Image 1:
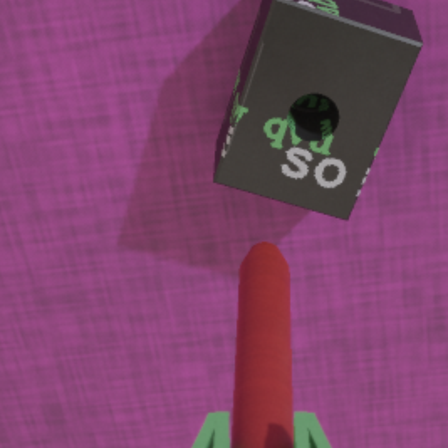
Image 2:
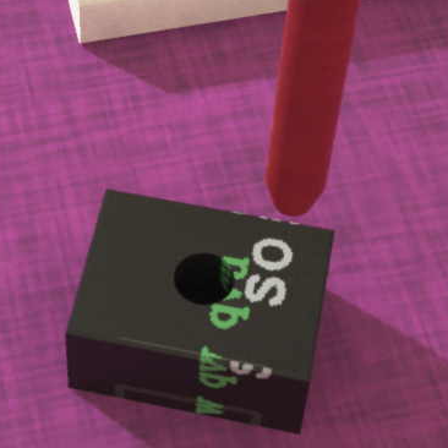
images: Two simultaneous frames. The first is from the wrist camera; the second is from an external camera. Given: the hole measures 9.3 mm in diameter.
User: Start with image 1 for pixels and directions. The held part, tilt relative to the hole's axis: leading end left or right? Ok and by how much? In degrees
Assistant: 1° right
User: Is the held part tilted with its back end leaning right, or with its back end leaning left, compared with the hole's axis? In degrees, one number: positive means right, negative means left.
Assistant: -1
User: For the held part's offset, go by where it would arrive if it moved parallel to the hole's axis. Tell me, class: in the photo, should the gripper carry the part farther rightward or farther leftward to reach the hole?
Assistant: It should carry it farther rightward.
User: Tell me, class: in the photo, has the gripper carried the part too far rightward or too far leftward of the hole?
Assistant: It has carried it too far leftward.
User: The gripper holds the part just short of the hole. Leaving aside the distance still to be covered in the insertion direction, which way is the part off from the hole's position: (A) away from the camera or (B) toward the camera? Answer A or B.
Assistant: A
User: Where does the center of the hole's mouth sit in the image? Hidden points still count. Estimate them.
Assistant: (313, 117)
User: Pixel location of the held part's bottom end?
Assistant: (264, 255)
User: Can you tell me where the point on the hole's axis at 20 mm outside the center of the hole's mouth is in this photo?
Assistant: (318, 169)
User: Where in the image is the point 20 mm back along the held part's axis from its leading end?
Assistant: (263, 328)
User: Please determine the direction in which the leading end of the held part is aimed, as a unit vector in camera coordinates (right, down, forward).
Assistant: [0.01, -0.61, 0.79]
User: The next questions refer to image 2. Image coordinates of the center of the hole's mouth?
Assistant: (204, 278)
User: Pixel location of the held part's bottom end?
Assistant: (292, 200)
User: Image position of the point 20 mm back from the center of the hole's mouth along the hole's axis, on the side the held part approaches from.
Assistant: (209, 202)
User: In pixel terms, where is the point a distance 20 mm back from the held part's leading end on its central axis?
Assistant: (307, 106)
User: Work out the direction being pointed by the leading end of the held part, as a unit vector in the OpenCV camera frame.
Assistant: [0.00, 0.62, 0.78]
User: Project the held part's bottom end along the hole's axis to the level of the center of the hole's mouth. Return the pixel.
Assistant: (274, 324)
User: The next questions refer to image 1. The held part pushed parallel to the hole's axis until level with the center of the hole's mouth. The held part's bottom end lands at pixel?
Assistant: (264, 165)
